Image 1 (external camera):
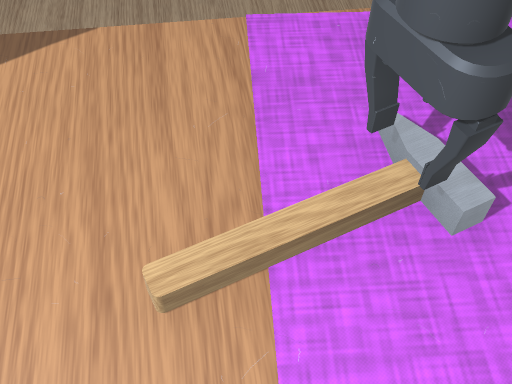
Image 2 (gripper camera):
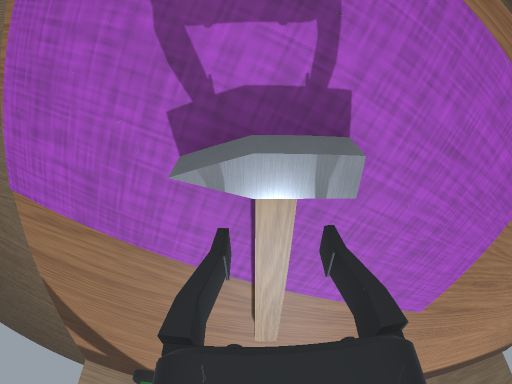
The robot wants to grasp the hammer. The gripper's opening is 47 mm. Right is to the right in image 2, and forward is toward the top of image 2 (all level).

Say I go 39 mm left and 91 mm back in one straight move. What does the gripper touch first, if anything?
Nothing
